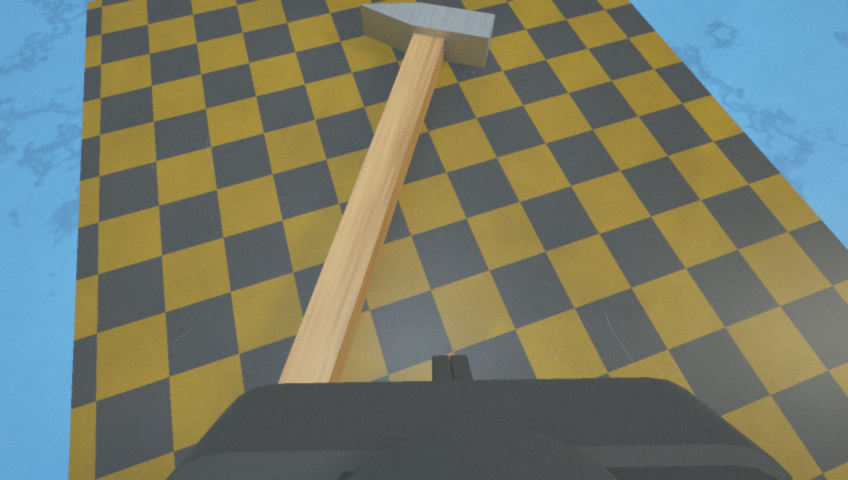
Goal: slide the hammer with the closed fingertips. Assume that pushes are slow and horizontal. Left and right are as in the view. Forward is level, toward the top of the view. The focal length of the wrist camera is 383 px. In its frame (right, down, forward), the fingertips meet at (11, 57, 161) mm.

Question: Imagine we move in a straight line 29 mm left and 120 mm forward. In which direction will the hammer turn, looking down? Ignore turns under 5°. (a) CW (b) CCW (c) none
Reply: a

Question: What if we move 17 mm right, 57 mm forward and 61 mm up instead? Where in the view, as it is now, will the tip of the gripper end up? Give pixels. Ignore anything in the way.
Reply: (505, 179)
